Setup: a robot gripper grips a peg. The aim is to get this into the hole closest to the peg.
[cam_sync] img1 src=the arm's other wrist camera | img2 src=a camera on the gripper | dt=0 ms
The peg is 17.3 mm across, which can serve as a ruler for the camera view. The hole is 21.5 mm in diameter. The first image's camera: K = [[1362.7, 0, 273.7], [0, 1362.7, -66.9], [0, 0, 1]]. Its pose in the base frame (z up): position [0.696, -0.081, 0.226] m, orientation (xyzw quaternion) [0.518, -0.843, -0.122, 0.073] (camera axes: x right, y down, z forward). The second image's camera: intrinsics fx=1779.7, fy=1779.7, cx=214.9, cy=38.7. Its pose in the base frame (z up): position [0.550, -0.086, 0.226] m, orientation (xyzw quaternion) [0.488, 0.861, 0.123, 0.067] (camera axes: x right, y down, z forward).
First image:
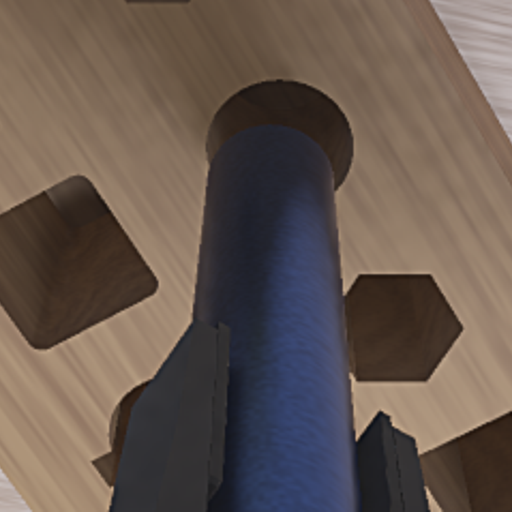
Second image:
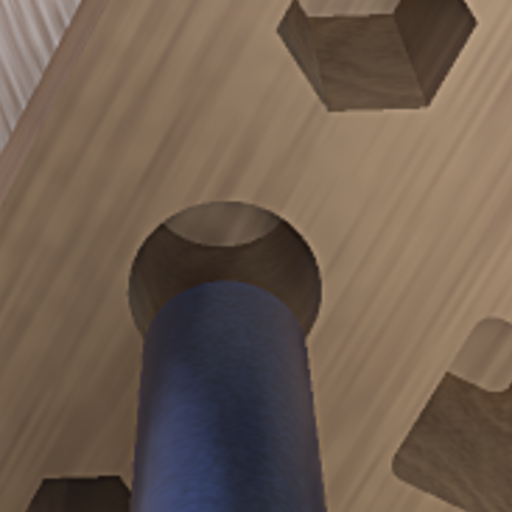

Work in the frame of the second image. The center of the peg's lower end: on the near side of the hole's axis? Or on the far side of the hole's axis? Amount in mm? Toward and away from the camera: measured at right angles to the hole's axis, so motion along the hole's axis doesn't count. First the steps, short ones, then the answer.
The second image: tip at [224, 357], hole at [224, 291]
The first image: tip at [270, 183], hole at [279, 148]
Let g be the gap along the axis, d the offset away from the second image's camera, and s the offset to the right in the second image
s ≈ -0.2 mm
In the second image it looks 6.8 mm out along the axis: 0.41 g + 0.91 d = 6.8
In the first image it looks 4.7 mm out along the axis: 0.43 g - 0.47 d + 0.77 s = 4.7
Solving: g = 13.0 mm, d = 1.6 mm
So: far side, 1.6 mm

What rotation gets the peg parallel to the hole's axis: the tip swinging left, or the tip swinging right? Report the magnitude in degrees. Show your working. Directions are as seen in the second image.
Tip at [224, 357]
20 mm back along its center line: [227, 454]
If it were straight, that would be at [227, 454]
The difference has a component of 0.0 px right
At about 10.74 px/mm, that's 0.0 / 10.74 = 0.0 mm
Its rear end leans asin(0.0 / 20) = 0° that way
So: 0°
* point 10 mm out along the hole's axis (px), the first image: [279, 179]
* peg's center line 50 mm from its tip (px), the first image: [267, 410]
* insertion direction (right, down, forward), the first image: [0.00, -0.28, 0.96]
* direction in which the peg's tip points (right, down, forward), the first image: [0.00, -0.28, 0.96]
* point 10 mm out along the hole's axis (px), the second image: [225, 330]
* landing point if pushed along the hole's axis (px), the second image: [223, 305]
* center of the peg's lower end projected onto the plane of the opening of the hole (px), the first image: [270, 142]
